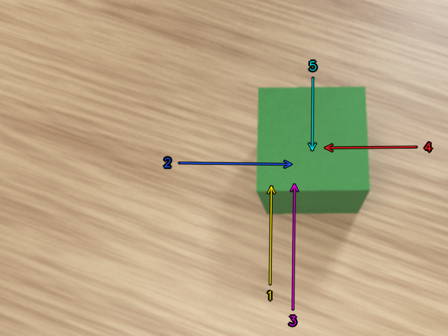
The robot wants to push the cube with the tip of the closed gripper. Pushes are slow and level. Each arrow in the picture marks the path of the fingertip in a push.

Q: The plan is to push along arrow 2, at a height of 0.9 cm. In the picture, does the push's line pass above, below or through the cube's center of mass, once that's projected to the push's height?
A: Through it

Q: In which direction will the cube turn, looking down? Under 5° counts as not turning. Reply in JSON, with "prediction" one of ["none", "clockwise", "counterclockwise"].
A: {"prediction": "none"}
